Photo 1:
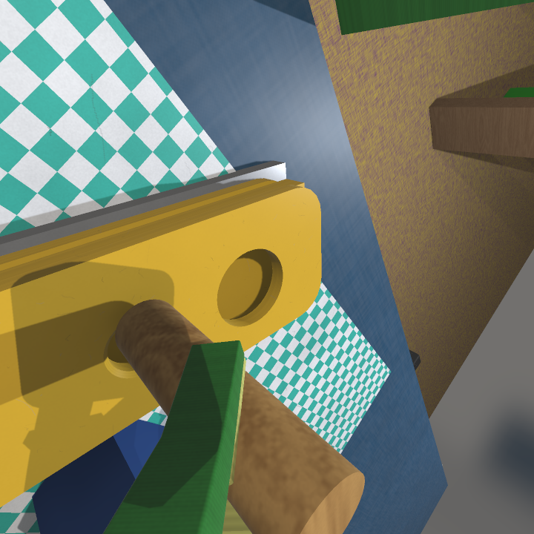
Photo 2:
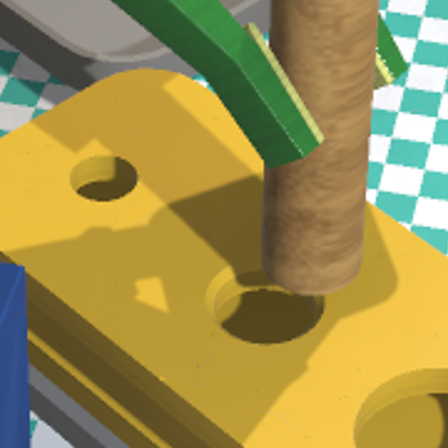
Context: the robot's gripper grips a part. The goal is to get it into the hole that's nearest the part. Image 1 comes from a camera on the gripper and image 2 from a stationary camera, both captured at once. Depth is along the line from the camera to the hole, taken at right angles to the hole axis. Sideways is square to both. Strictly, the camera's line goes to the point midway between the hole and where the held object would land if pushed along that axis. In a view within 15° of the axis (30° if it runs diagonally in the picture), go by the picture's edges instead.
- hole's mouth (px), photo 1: (140, 346)
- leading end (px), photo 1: (148, 328)
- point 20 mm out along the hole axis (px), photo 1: (164, 375)
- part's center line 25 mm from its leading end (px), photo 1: (181, 365)
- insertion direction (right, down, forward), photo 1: [-0.65, -0.33, 0.69]
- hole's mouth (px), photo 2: (265, 300)
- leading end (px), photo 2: (311, 259)
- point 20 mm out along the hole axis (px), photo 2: (268, 233)
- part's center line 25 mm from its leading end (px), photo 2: (315, 174)
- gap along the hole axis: 7.1 mm
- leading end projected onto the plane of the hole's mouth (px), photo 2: (310, 282)
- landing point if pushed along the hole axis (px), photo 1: (140, 320)
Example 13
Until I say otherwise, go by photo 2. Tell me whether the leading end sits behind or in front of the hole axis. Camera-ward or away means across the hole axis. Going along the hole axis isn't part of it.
behind
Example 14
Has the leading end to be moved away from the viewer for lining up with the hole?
no
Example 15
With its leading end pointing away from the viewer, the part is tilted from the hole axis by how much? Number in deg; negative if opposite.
0
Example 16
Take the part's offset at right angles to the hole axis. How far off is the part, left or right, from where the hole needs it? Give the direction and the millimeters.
9.8 mm right
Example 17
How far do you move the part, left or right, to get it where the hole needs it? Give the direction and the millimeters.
9.8 mm left
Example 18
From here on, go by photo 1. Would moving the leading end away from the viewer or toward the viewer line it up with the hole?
away
